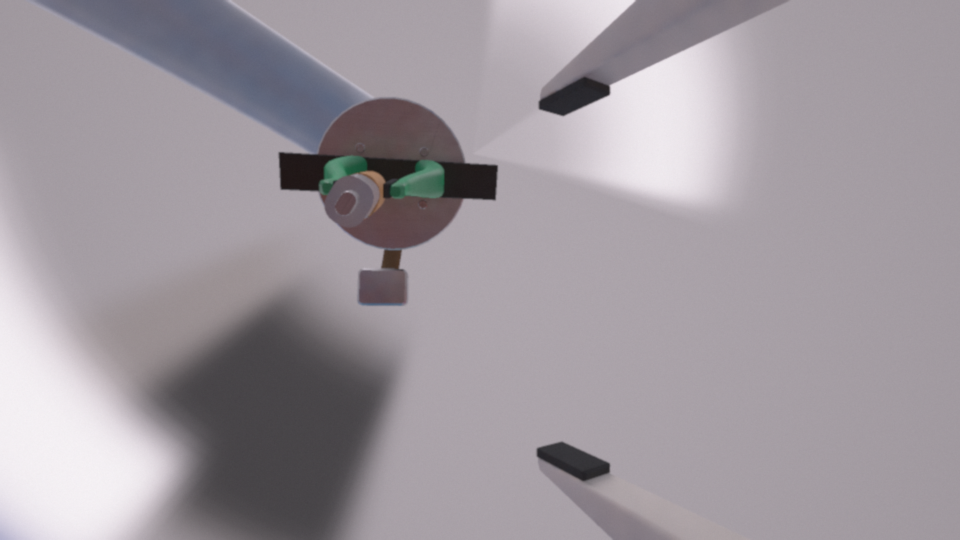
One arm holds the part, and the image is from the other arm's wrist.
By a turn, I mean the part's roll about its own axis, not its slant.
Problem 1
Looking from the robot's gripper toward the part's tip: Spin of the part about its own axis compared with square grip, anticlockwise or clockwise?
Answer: Anticlockwise
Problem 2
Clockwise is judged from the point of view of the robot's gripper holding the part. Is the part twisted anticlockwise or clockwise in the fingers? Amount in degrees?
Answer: Anticlockwise, 31°
